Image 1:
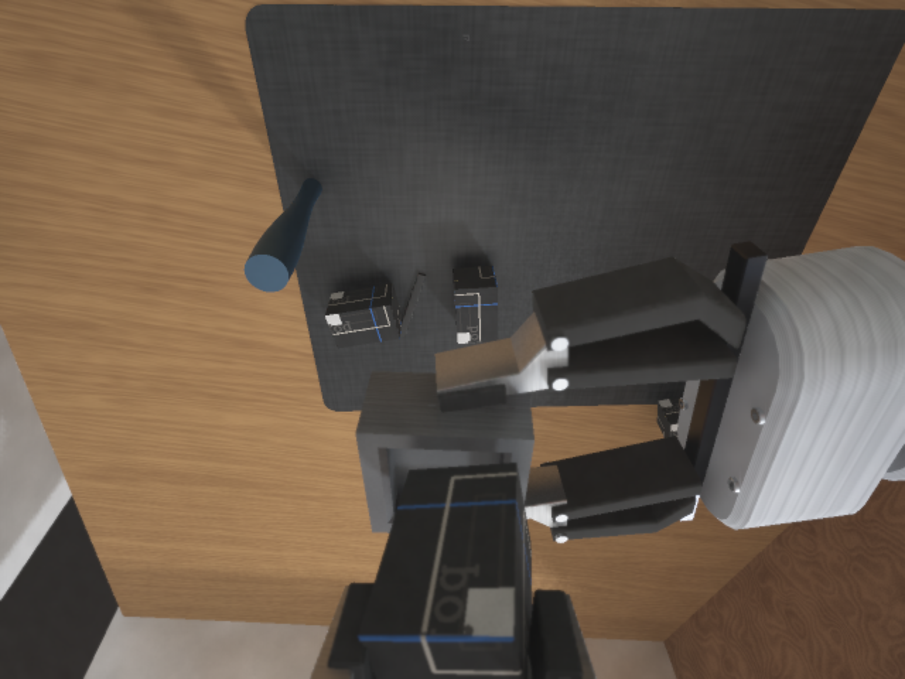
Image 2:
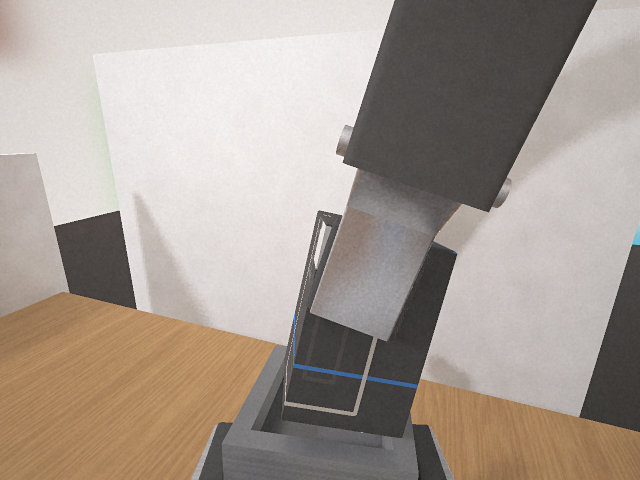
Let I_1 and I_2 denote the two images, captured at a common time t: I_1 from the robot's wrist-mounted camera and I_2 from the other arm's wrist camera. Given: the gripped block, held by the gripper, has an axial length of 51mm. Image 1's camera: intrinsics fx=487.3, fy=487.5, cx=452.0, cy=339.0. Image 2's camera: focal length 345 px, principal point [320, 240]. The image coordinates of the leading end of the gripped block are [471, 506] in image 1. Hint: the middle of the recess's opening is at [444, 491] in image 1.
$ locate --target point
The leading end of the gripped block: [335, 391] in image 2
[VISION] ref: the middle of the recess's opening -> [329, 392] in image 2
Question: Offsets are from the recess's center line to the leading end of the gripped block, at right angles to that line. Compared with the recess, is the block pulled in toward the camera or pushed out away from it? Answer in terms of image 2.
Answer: Pulled in
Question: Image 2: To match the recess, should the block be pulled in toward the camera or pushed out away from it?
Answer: Pushed out
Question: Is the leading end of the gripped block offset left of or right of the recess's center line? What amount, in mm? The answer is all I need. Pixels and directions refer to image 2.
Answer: 2.0 mm right
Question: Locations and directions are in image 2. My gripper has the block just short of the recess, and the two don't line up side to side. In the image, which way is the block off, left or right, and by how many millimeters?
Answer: Right, 2.0 mm
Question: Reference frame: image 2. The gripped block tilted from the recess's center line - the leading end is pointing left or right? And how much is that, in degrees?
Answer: 12° left
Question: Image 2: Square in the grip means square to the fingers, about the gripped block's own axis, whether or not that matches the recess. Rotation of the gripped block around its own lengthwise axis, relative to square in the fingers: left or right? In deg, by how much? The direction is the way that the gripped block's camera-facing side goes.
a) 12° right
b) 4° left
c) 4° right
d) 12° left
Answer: a
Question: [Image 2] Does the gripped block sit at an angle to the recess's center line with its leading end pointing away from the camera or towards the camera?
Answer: towards
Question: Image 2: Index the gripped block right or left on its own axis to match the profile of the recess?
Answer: left
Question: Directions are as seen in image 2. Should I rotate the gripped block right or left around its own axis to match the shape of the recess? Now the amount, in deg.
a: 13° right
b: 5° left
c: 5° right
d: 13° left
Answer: d
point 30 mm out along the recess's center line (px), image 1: [438, 585]
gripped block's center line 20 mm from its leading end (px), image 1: [464, 561]
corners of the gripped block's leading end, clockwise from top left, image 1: [411, 469], [515, 462], [529, 541], [433, 545]
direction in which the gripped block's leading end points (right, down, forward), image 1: [0.13, -0.44, 0.89]
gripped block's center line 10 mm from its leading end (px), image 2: [343, 362]
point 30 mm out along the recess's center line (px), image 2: [331, 309]
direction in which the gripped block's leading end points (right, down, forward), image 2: [-0.22, 0.96, 0.17]
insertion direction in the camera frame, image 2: [-0.02, 0.97, 0.23]
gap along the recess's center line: 7.2 mm
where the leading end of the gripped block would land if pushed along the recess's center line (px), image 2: [334, 412]
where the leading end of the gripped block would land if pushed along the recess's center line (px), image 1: [472, 486]
